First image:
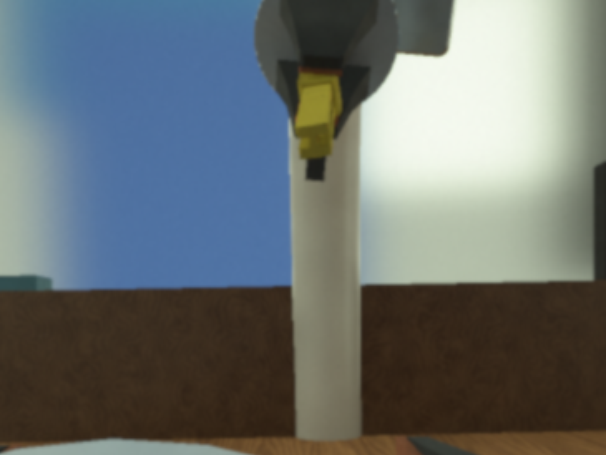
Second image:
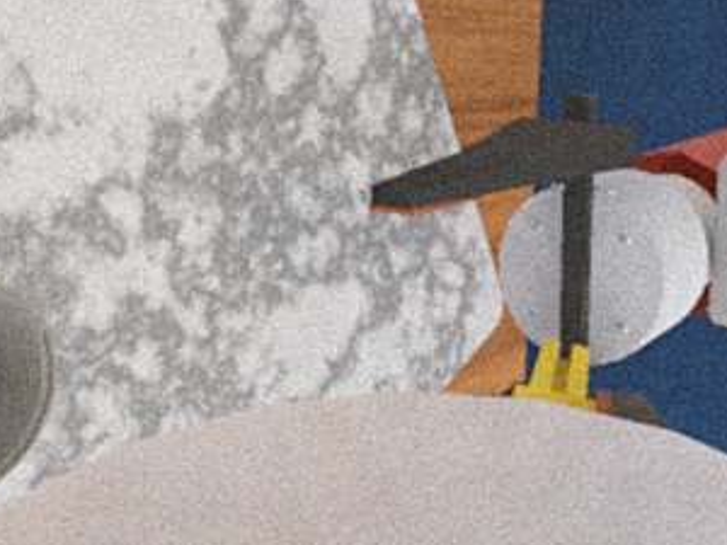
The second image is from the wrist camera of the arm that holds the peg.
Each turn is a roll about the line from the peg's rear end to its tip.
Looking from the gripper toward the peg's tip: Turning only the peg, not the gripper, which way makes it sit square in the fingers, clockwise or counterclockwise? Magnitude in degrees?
Counterclockwise, 14°
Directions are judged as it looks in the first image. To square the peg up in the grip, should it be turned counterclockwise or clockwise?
Clockwise
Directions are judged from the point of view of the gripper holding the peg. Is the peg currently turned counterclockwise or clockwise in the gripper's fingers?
Clockwise
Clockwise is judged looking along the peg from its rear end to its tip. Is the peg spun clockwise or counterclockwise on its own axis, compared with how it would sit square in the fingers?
Clockwise
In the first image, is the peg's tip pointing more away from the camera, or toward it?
Toward
